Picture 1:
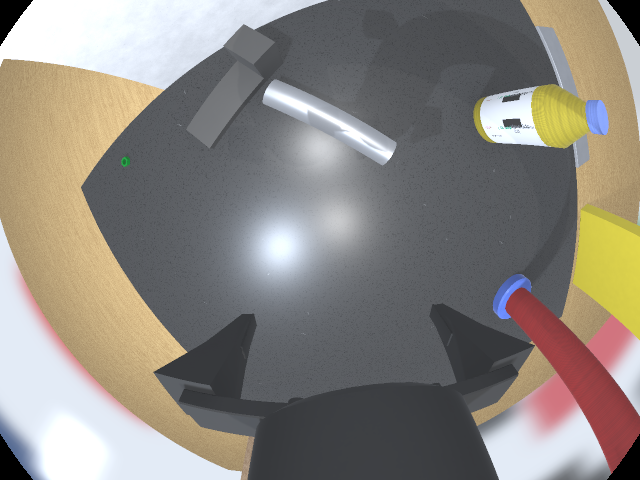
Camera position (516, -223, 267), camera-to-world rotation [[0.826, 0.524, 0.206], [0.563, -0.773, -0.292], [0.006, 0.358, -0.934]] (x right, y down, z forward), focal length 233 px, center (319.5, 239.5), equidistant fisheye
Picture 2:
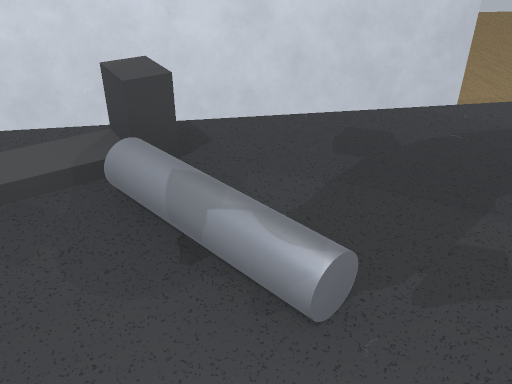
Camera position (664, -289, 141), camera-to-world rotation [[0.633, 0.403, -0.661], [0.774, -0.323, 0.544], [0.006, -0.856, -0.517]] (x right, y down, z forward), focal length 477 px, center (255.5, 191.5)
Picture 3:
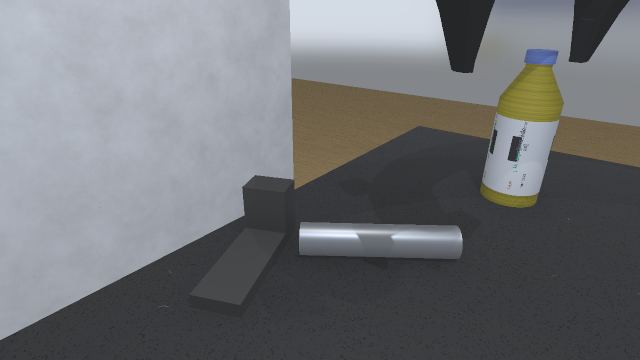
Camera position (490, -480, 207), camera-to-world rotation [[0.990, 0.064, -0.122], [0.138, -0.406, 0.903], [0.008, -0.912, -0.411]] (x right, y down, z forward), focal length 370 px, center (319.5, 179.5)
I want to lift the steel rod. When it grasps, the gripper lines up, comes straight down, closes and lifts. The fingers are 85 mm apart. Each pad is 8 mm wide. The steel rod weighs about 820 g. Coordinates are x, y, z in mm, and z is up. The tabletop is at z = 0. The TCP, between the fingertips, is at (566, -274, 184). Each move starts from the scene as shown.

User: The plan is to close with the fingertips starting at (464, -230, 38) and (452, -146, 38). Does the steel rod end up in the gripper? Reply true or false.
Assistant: false

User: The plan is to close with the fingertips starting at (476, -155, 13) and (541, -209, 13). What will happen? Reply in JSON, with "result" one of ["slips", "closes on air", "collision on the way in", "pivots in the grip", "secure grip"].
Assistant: {"result": "slips"}

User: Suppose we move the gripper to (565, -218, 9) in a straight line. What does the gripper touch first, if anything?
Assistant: Nothing
